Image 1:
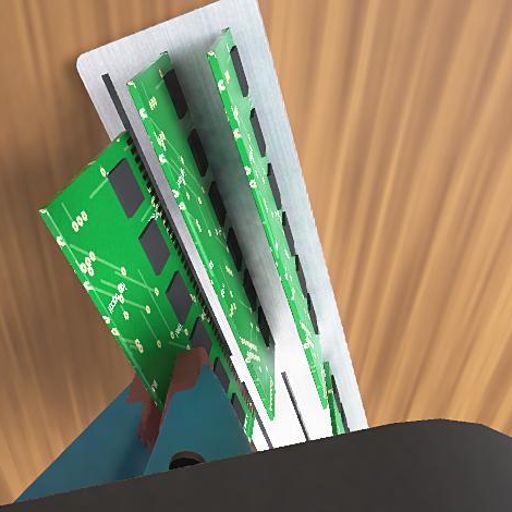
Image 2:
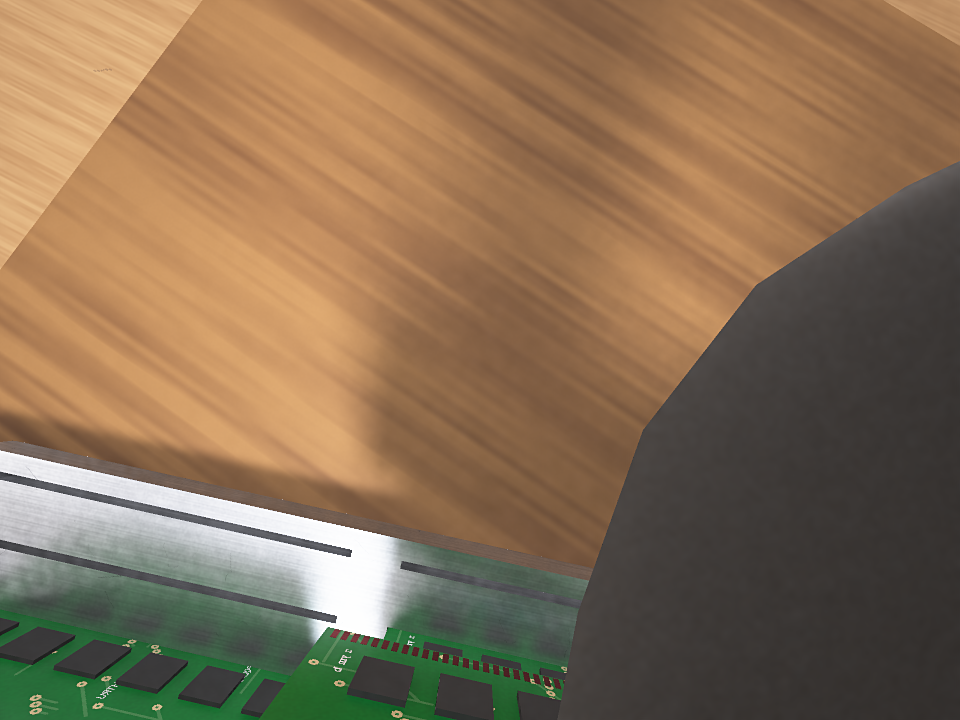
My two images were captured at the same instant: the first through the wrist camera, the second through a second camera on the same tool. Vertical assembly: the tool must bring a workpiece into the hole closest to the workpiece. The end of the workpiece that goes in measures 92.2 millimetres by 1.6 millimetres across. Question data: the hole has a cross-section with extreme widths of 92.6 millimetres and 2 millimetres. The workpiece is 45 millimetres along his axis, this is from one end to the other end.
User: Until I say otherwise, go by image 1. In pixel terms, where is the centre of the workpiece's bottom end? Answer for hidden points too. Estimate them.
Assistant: (201, 299)
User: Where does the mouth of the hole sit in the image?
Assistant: (178, 240)
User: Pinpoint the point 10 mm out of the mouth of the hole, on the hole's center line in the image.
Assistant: (173, 254)
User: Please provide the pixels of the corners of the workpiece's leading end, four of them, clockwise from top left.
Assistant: (127, 141), (133, 139), (253, 408), (249, 409)
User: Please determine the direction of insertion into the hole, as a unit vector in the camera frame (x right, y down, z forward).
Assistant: [0.00, -0.64, 0.77]
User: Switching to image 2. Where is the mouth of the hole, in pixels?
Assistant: (583, 605)
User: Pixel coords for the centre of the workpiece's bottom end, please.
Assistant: (553, 681)
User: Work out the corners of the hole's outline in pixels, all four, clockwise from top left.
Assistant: (409, 562), (762, 640), (761, 649), (407, 570)
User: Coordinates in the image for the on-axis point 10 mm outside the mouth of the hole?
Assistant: (593, 626)
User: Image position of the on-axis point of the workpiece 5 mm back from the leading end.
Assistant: (558, 696)
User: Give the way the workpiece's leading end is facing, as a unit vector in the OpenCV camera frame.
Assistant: [-0.01, 0.16, 0.99]
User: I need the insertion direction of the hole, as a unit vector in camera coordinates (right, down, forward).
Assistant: [0.01, 0.07, 1.00]
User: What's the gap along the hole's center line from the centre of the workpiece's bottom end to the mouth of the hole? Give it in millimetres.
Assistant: 23.1 mm
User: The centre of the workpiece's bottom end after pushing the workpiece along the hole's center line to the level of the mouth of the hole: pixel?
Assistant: (540, 623)
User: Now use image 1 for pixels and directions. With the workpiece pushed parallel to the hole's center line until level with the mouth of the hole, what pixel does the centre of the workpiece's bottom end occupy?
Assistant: (209, 262)
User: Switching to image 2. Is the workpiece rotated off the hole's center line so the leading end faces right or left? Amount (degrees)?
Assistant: 3 degrees left
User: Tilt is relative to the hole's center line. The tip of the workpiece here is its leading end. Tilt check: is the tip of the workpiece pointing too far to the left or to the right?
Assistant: left
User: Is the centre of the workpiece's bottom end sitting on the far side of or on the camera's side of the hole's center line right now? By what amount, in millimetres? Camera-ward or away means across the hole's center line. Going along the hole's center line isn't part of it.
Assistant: 0.5 mm to the far side
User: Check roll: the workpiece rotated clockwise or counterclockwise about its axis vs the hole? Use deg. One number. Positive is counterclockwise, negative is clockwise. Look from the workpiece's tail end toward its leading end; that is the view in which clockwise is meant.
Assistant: 0
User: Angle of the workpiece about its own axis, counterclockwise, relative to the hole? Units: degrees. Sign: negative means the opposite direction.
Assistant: 0
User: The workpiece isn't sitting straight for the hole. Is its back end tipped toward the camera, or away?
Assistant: Toward
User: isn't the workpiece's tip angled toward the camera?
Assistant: no
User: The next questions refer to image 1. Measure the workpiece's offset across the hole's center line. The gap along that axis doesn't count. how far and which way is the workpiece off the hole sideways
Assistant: 10.9 mm right
